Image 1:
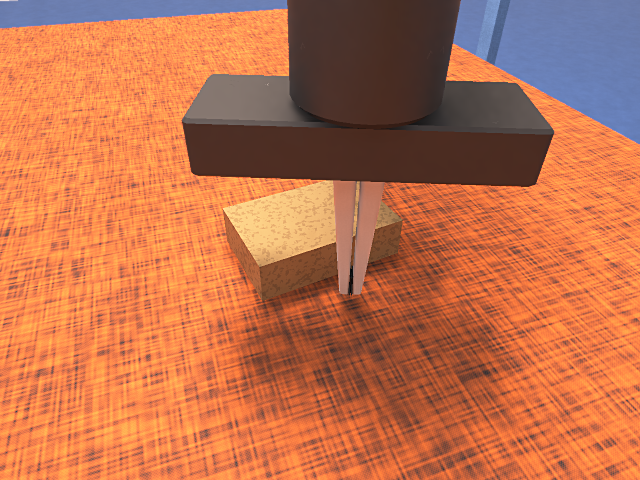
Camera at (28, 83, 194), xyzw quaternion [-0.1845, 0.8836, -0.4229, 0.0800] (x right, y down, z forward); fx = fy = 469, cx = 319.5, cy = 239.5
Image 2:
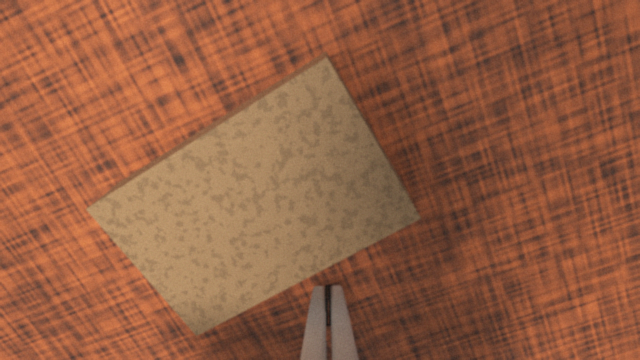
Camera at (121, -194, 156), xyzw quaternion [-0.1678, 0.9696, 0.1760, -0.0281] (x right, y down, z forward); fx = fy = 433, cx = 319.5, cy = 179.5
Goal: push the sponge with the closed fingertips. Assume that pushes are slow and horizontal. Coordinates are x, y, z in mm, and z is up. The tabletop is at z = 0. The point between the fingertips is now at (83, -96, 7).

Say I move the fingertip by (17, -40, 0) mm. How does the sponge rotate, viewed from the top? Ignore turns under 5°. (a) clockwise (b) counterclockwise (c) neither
b
